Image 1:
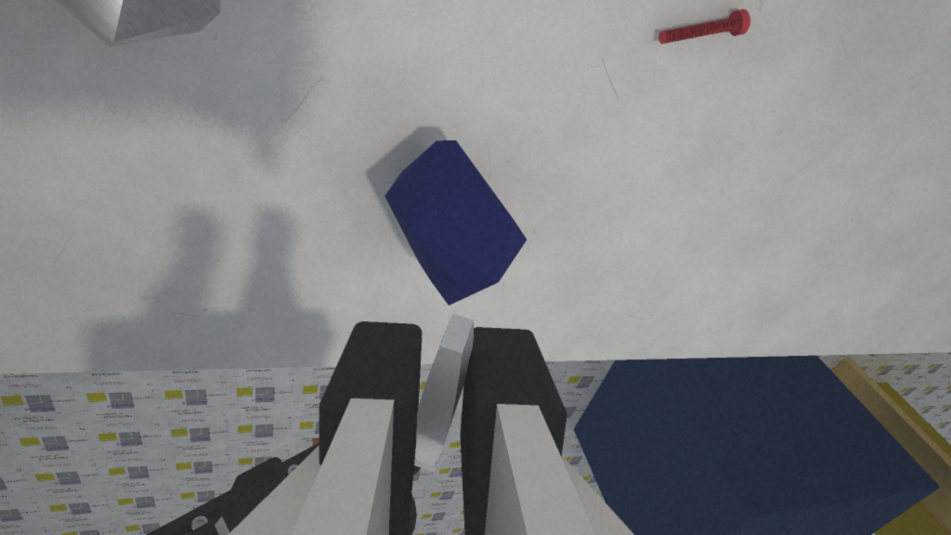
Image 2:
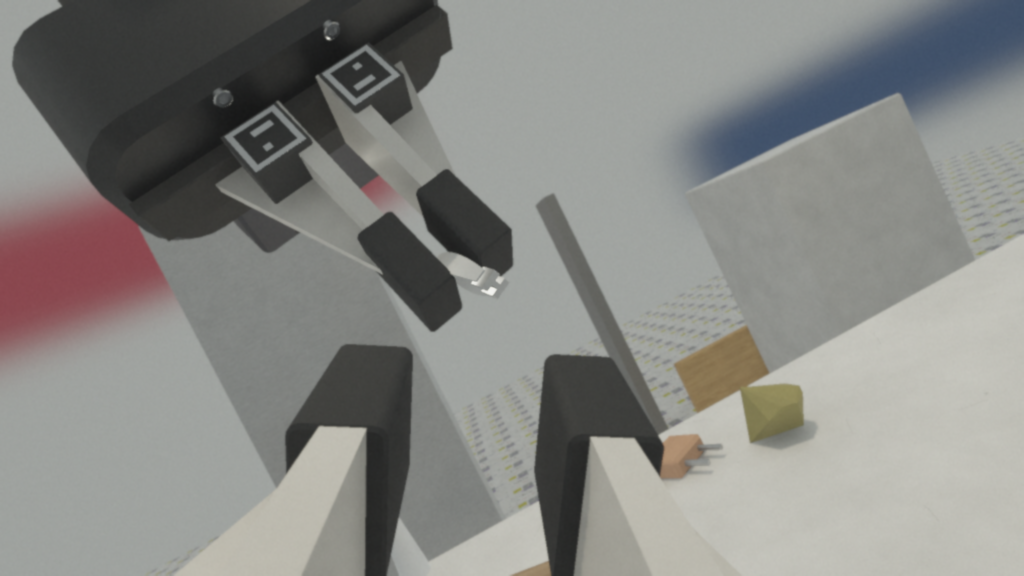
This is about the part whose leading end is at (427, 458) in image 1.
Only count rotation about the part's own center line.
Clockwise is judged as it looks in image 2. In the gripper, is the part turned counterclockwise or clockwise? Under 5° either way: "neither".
Counterclockwise

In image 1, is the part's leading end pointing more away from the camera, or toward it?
Away

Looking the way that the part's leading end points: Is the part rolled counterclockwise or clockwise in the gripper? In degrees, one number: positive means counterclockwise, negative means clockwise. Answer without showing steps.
-16
